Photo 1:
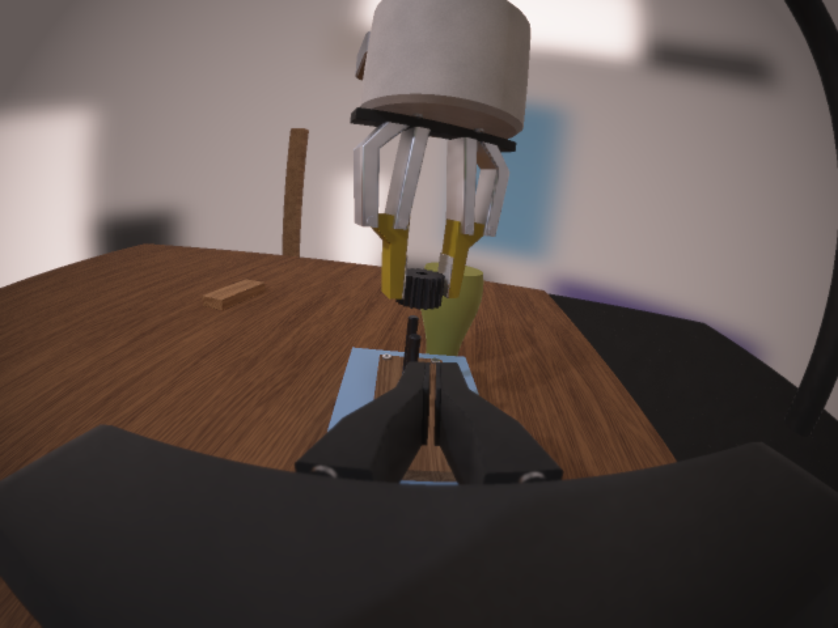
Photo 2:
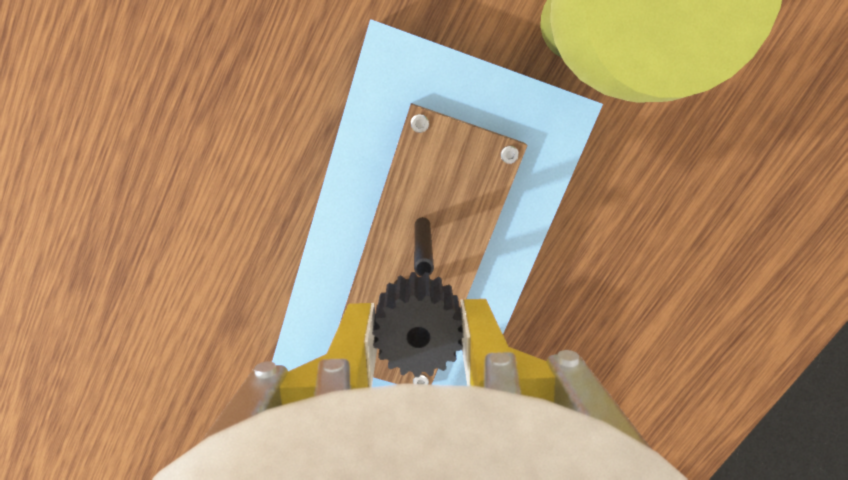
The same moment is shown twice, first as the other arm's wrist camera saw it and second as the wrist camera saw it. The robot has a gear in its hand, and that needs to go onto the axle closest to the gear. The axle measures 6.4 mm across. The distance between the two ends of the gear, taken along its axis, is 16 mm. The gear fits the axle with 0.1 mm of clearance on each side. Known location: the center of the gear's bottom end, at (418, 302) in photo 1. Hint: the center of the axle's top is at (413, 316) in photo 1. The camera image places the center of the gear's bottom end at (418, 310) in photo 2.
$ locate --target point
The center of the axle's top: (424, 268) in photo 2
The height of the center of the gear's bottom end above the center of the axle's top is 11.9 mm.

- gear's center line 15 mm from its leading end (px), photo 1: (421, 275)
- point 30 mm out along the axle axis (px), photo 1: (419, 266)
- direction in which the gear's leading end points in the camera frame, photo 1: [-0.11, 0.94, 0.33]
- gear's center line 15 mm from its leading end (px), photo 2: (418, 334)
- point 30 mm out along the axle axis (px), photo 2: (425, 310)
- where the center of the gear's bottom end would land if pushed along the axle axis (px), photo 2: (418, 294)
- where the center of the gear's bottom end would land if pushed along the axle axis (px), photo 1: (416, 322)
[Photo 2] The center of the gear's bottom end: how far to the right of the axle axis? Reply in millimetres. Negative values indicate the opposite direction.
-2.0
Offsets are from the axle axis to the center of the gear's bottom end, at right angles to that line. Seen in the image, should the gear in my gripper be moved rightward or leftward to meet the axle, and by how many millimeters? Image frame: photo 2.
Rightward, 2.0 mm
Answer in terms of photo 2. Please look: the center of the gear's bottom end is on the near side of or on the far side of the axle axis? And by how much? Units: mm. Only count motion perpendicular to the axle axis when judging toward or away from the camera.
far side, 8.9 mm
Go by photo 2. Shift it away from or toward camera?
Toward
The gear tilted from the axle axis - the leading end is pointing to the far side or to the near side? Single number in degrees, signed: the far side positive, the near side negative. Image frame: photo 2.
0.0
